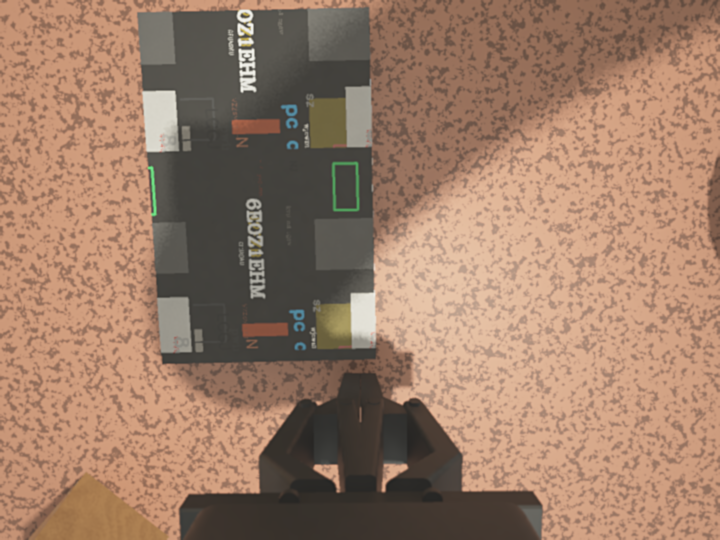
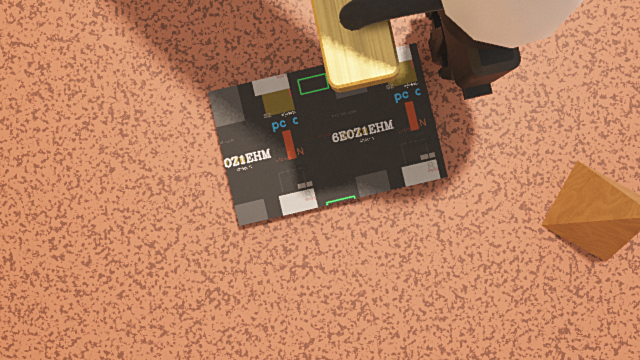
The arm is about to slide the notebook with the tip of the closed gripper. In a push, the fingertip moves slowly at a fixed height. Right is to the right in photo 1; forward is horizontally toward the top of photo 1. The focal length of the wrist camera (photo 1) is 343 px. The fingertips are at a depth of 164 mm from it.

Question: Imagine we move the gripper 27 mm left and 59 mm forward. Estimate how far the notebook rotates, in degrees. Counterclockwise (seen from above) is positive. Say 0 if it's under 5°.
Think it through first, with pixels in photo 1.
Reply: The push goes from (360, 392) to (302, 269).
In photo 1, it goes mostly up.
The center of mass is at (265, 195).
The push's line passes through the center of mass.
Pushing up, through the center of mass, slides it with almost no turn.
Answer: 0
